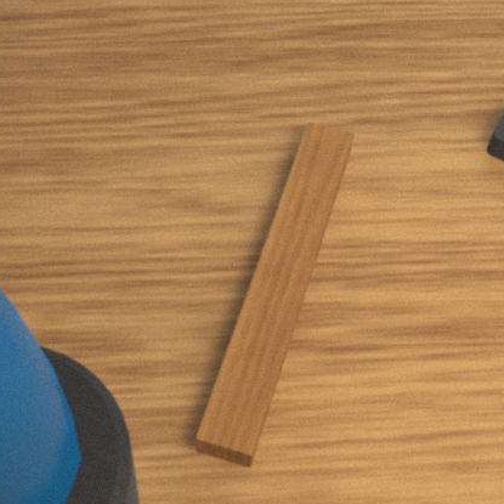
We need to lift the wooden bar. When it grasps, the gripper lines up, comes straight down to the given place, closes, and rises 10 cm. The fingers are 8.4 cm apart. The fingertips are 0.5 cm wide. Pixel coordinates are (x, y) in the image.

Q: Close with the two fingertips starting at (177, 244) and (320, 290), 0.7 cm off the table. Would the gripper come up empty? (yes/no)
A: no
